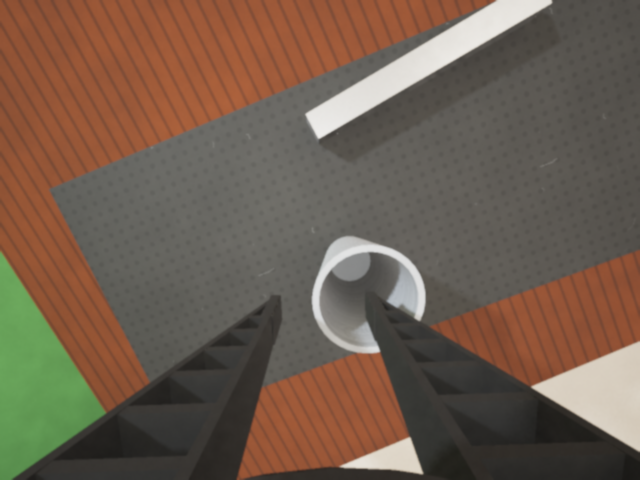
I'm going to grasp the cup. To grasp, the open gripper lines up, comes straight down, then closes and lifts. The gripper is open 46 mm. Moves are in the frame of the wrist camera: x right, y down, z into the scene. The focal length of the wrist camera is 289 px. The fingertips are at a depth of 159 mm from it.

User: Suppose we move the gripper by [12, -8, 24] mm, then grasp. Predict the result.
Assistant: It's held firmly, and lifts cleanly.
